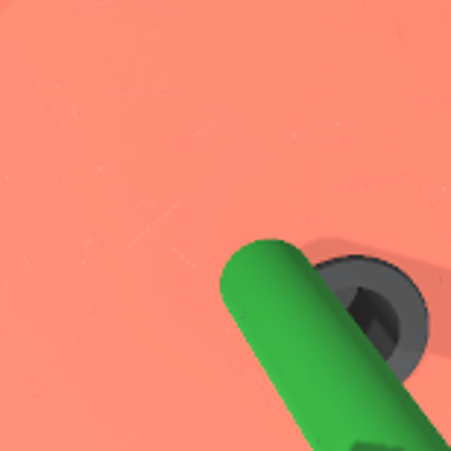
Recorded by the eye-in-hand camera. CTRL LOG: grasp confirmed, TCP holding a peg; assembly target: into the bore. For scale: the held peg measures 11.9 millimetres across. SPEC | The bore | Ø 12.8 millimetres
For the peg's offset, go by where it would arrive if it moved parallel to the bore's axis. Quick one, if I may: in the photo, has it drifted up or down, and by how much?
Up, 9.9 mm
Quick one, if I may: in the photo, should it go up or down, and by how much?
Down, 9.9 mm
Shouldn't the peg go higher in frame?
No
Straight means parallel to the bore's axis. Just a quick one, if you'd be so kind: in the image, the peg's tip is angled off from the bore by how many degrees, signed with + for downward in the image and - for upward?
-1.8°
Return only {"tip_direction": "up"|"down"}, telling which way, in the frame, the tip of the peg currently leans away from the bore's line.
{"tip_direction": "up"}
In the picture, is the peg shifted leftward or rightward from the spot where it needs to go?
It's shifted leftward.
